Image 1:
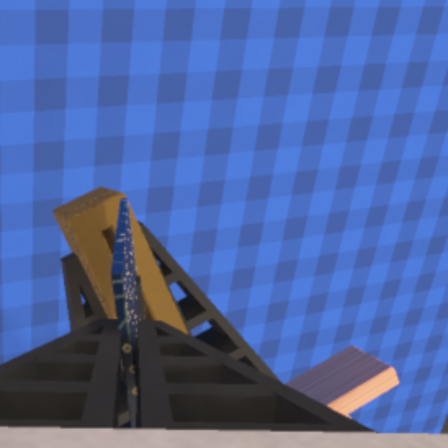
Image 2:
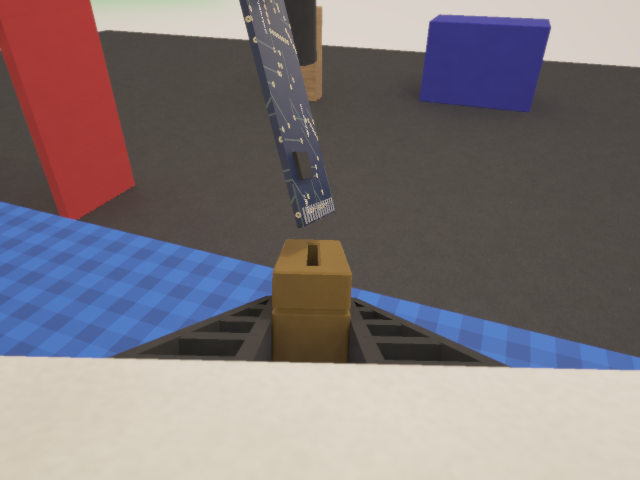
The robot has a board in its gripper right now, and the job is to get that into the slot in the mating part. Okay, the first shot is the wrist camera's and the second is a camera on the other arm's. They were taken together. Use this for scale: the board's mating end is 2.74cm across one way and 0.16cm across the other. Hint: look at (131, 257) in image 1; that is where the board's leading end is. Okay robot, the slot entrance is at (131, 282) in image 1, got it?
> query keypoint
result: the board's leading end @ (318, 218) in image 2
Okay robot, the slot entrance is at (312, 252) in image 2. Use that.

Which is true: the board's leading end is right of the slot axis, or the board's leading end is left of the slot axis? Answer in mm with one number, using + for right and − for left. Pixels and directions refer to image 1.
-1.8
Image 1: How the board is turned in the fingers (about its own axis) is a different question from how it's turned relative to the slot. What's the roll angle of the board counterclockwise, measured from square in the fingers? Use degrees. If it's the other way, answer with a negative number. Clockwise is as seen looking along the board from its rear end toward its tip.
8.4
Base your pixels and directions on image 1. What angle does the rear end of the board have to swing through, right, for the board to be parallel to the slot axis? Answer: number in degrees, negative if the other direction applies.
15.0
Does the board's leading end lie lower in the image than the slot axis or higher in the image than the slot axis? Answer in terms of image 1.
higher
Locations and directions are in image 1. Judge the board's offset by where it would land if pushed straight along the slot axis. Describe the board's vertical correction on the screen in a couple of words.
Move it down
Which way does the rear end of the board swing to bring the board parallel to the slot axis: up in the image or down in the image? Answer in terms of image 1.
up
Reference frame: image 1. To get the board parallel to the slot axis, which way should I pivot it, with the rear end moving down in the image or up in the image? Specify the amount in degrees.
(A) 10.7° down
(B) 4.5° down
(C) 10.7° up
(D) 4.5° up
D
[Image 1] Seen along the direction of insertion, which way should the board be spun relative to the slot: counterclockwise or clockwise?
It should be spun counterclockwise.
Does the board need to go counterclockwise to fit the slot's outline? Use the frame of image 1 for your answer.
Yes
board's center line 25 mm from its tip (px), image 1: (130, 288)
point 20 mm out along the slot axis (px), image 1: (155, 299)
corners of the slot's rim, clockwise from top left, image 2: (308, 242), (317, 243), (318, 265), (306, 265)
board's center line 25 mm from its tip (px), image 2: (293, 116)
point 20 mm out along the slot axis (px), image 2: (314, 164)
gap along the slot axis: 7.1 mm
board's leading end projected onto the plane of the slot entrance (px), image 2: (318, 247)
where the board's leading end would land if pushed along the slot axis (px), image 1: (123, 252)
